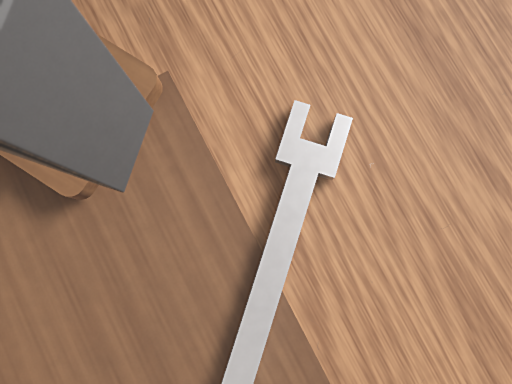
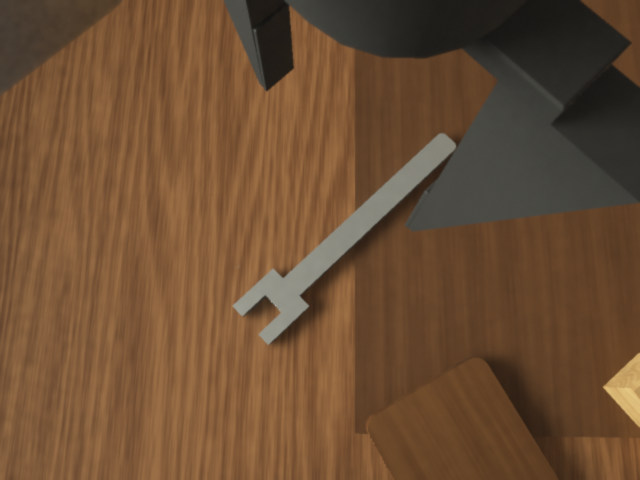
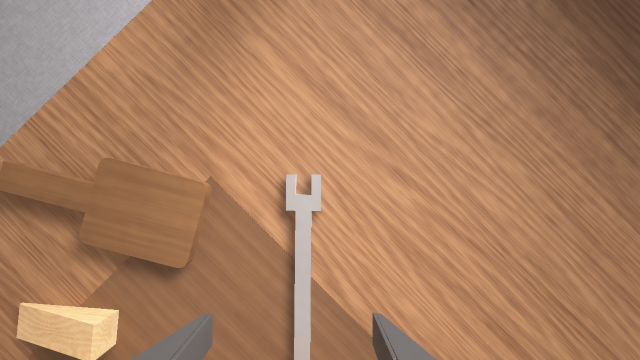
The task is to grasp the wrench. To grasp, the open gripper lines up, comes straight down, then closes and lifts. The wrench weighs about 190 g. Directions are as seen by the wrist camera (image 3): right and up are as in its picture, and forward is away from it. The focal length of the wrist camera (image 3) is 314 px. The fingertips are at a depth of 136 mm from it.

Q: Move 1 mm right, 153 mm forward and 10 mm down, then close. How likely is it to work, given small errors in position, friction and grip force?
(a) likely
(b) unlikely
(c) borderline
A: c

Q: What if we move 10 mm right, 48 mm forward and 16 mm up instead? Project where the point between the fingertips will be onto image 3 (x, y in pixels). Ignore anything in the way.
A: (316, 262)

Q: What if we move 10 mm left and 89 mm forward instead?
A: (289, 269)

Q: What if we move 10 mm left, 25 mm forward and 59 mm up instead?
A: (277, 189)

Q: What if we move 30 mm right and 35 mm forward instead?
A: (353, 298)

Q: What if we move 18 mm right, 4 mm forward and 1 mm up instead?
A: (333, 323)

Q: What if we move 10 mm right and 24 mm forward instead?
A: (316, 306)

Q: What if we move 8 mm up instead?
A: (292, 310)
